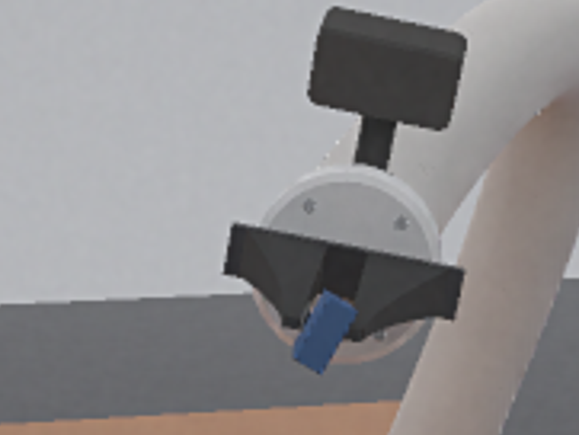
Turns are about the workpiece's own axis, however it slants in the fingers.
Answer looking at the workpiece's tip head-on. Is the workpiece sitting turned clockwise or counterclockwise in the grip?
clockwise
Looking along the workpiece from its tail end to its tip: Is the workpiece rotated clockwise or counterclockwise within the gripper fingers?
counterclockwise
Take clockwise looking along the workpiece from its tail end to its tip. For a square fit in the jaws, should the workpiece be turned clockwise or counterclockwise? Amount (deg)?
clockwise, 19 degrees
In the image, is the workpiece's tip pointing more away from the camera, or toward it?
toward
